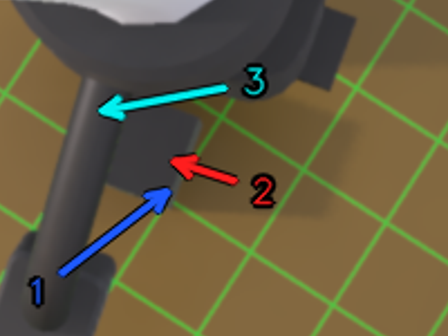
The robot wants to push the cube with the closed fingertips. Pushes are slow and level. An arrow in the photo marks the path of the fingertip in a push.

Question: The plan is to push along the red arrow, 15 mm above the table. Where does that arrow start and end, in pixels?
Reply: From [234, 180] to [175, 161]

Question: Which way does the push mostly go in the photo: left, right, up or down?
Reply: left

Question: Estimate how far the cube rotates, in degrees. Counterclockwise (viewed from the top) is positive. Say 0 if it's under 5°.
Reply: 0
